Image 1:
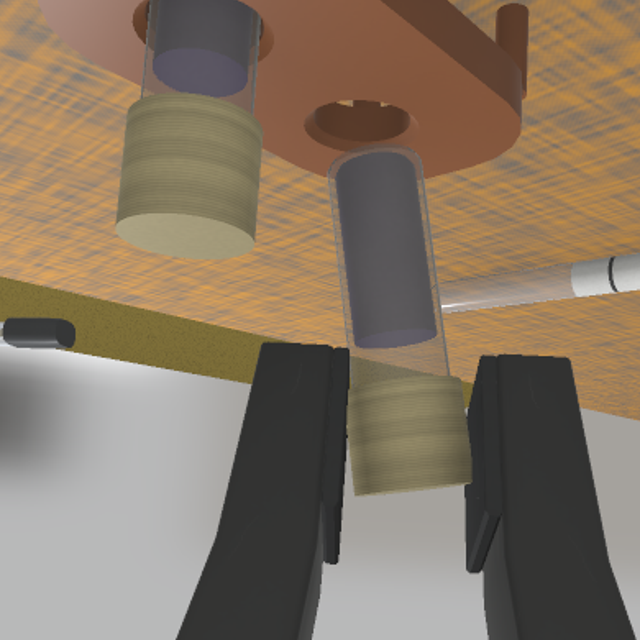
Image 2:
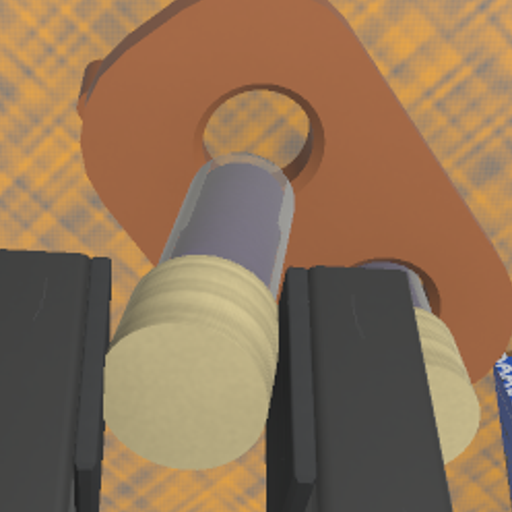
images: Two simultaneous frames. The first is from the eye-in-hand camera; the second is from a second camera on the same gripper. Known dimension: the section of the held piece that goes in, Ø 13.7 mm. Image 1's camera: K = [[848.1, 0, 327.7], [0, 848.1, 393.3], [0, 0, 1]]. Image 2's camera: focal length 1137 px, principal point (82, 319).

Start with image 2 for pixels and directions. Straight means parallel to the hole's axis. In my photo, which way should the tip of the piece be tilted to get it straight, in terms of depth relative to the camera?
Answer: Toward the camera
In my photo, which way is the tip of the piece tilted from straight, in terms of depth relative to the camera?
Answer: Away from the camera
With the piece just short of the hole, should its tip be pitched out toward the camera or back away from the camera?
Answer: Out toward the camera
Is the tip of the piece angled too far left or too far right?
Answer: Too far right
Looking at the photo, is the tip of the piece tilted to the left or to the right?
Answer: To the right.
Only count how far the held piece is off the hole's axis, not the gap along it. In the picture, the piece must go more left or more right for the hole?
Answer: More right
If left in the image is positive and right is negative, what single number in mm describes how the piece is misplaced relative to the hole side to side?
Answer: +3.1 mm
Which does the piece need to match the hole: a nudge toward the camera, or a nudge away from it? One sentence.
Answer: It needs a nudge toward the camera.
